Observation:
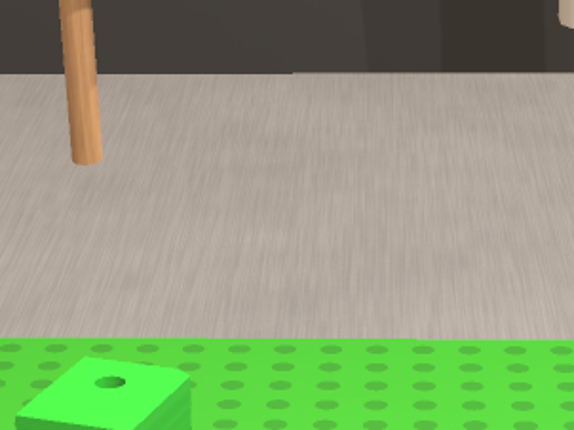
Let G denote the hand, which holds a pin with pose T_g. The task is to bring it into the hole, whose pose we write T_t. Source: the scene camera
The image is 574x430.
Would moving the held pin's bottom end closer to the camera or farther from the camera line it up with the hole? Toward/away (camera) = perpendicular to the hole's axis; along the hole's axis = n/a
Farther
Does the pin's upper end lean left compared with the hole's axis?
Yes
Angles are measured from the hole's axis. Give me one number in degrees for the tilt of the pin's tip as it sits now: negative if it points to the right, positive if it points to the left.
-2°
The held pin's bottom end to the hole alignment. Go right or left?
Right
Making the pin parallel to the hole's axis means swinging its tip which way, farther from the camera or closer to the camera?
Closer
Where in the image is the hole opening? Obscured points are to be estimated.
[109, 382]
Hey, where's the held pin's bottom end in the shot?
[87, 159]
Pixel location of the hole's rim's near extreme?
[110, 388]
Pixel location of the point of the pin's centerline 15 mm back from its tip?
[80, 76]
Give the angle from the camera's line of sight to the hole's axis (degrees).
67
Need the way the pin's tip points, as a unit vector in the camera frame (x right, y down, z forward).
[0.03, 0.93, 0.38]
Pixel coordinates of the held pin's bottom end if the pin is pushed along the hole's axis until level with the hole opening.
[96, 391]
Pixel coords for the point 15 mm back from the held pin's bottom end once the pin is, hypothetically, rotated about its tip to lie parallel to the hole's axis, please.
[84, 73]
